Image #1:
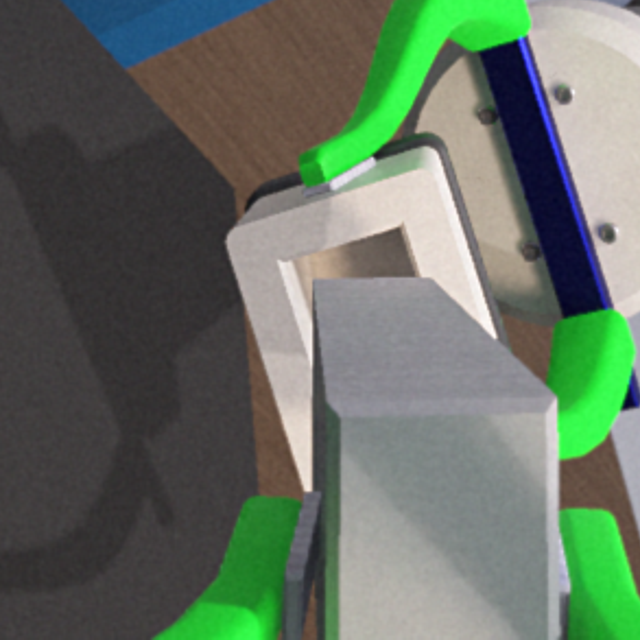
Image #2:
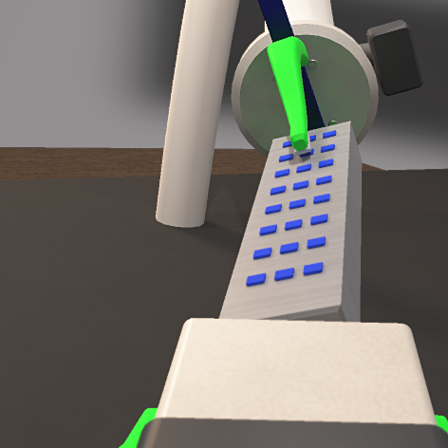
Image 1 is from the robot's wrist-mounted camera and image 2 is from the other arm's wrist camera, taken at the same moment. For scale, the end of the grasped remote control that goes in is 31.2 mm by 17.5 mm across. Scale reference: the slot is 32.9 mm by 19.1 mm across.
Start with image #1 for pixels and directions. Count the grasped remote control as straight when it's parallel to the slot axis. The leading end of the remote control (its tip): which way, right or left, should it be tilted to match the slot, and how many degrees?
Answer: Right, 6°

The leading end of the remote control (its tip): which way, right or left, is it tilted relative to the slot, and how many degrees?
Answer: Left, 6°
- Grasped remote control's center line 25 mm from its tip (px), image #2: (297, 282)
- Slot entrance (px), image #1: (373, 344)
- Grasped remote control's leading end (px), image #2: (287, 346)

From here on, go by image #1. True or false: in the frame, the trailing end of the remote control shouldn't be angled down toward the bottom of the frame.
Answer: False

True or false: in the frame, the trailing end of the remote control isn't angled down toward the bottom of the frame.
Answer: True

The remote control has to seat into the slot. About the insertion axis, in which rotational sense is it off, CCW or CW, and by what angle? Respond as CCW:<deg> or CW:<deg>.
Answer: CW:18

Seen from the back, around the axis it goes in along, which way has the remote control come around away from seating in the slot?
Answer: Clockwise
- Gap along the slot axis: 0.0158 m
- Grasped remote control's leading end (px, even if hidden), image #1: (371, 385)
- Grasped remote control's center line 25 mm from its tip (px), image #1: (380, 414)
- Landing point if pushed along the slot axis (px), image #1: (376, 357)
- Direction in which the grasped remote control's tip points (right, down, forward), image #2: [-0.09, 0.45, -0.89]
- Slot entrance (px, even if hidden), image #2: (295, 389)
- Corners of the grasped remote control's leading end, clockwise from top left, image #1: (319, 285), (423, 283), (424, 486), (318, 488)

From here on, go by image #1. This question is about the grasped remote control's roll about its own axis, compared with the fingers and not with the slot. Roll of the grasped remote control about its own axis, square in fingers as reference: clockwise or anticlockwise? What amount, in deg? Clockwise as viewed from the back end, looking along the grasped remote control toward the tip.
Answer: 3° anticlockwise
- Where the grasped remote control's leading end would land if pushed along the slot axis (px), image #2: (286, 389)

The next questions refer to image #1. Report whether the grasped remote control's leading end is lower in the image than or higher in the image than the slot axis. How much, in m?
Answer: 0.0021 m lower

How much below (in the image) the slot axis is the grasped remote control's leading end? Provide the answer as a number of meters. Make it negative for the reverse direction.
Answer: 0.0021
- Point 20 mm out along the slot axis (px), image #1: (366, 378)
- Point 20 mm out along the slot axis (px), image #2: (296, 336)

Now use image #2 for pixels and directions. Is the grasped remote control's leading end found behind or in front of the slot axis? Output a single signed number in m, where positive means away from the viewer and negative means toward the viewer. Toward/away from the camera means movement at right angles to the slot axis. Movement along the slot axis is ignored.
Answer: 0.0001
